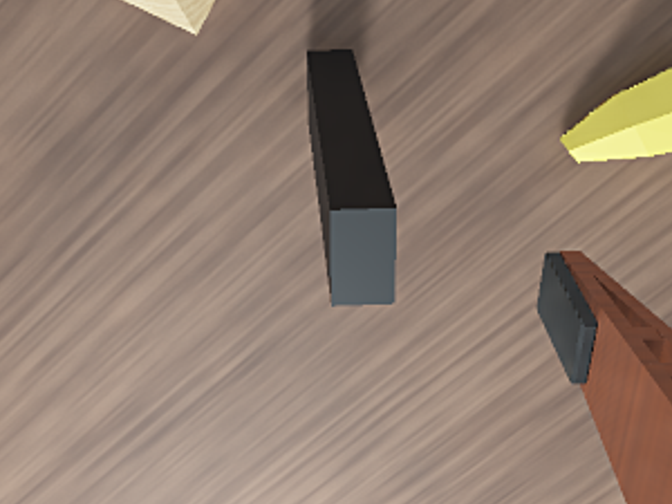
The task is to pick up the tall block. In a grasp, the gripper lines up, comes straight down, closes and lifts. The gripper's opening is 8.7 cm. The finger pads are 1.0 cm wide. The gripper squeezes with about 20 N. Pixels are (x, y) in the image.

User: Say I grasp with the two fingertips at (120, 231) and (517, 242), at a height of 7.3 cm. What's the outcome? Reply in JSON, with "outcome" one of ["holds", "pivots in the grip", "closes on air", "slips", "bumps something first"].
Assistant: {"outcome": "holds"}
